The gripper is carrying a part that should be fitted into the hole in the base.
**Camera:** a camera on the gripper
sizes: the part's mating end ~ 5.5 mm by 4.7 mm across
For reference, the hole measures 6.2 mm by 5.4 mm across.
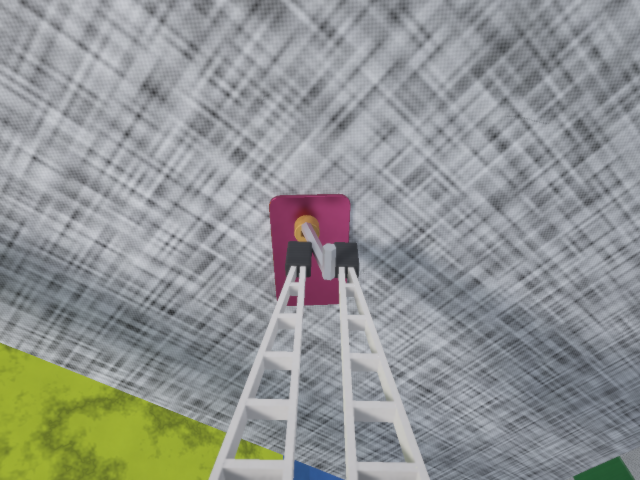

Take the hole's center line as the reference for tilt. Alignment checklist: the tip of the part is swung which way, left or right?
left
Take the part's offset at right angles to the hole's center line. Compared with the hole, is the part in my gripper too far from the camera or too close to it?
It's too close to the camera.
